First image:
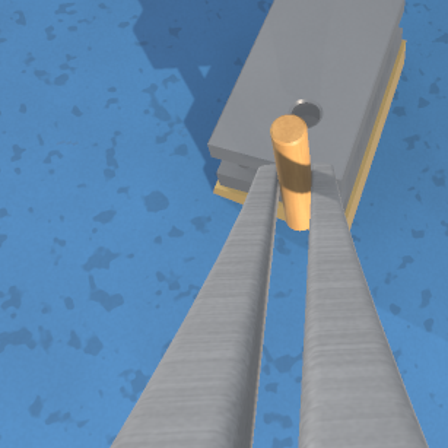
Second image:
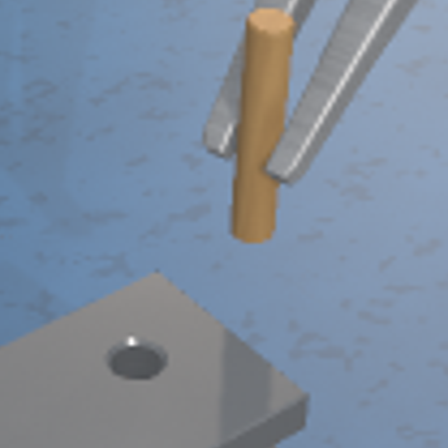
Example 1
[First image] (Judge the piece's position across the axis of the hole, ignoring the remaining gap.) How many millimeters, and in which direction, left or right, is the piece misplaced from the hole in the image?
4 mm, left

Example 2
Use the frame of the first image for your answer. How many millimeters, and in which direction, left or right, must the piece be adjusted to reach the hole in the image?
4 mm, right

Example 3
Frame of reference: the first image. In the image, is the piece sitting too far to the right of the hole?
No

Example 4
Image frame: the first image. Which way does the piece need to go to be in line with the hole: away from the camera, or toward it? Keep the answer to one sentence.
It needs to go away from the camera.
